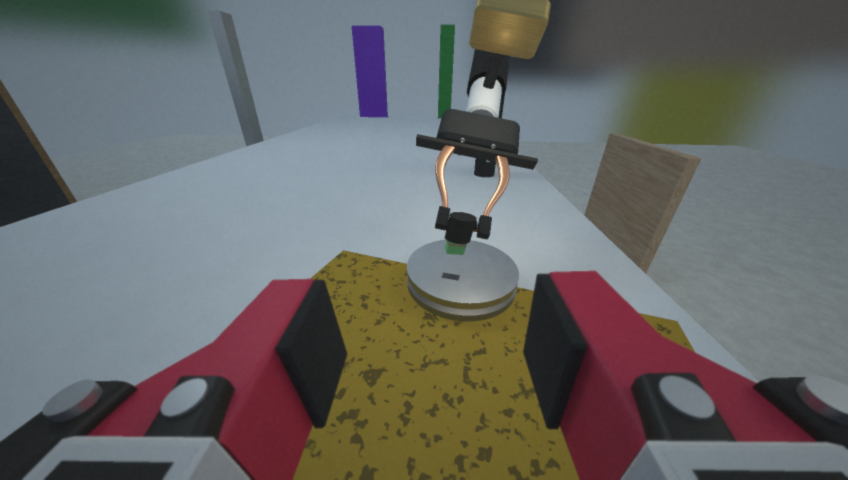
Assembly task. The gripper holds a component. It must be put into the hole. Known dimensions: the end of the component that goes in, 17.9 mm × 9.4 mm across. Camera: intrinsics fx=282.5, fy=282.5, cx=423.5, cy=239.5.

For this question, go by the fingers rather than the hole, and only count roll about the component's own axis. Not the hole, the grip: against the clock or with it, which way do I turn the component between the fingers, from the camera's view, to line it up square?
with

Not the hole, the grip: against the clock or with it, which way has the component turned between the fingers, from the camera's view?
against

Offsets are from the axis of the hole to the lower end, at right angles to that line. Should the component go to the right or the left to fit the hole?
It should go to the left.

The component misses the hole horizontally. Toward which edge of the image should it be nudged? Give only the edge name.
left

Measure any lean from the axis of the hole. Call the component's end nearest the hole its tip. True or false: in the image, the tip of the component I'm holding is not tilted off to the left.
False

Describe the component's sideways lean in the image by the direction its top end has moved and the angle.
Right, 9.0°

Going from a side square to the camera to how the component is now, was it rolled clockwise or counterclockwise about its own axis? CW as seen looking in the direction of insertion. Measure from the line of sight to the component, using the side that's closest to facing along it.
counterclockwise

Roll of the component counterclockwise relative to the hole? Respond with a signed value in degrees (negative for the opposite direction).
+23.1

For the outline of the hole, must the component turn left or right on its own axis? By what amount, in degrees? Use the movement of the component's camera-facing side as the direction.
left, 23.1°

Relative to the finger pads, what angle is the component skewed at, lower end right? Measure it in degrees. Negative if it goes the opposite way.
0.0

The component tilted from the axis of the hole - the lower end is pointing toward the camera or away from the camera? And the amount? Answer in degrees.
away, 0.9°

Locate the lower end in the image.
[454, 251]

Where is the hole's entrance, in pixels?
[450, 276]

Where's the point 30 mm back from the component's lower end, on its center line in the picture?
[461, 225]

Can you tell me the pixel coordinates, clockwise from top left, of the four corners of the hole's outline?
[443, 272], [460, 275], [458, 280], [441, 277]

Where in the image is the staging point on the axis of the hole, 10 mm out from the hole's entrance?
[451, 268]

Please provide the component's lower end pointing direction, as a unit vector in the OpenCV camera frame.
[-0.16, 0.84, 0.51]

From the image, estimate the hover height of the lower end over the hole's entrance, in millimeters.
29.7 mm

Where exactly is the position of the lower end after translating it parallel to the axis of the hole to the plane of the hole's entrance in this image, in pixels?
[452, 276]

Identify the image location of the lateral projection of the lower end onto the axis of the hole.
[452, 252]

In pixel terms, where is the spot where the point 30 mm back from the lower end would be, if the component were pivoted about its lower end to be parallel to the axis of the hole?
[456, 224]
